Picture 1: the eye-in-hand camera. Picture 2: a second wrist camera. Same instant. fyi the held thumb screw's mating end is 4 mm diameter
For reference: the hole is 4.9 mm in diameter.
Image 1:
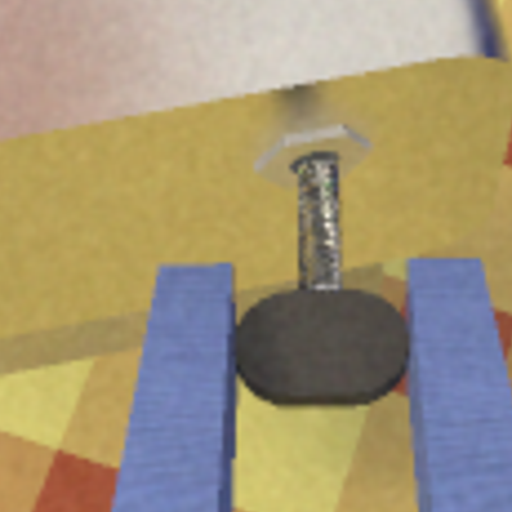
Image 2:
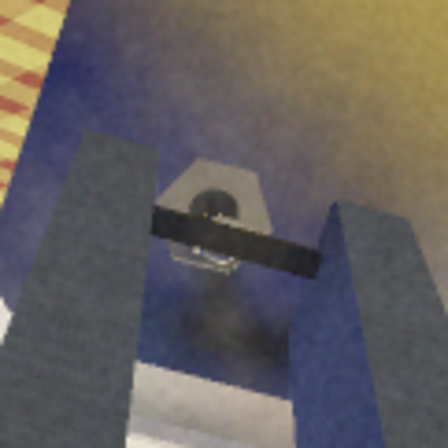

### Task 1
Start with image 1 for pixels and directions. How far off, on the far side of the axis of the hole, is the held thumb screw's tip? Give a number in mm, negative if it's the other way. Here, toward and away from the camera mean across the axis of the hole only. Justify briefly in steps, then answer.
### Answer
Image 1: leading end at [318, 171], hole at [314, 162]
Image 2: leading end at [207, 235], hole at [213, 213]
Let g be the gap along the axis, d the offset away from image 1's camera, and s the offset to the right in image 1
s ≈ 0.1 mm
In image 1 it looks 0.8 mm out along the axis: 0.91 g + 0.41 d = 0.8
In image 2 it looks -1.9 mm out along the axis: 0.26 g + 0.93 d + 0.25 s = -1.9
Solving: g = 2.1 mm, d = -2.6 mm
Final answer: -2.6
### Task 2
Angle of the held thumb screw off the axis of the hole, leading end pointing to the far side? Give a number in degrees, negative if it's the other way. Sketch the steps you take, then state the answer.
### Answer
If it were straight, the held thumb screw would be seen about 66° from end-on
It's seen about 52° from end-on
Its tail end leans 66 - 52 = 14° to the near side, so its leading end points to the far side
Final answer: 14
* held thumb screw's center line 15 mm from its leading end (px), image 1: [321, 305]
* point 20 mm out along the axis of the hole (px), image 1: [361, 359]
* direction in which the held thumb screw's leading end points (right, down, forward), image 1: [-0.04, -0.75, 0.66]
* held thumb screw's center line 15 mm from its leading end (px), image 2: [224, 239]
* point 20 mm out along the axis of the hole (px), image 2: [206, 151]
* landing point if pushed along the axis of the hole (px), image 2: [208, 240]
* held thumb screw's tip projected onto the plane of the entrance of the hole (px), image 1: [313, 151]
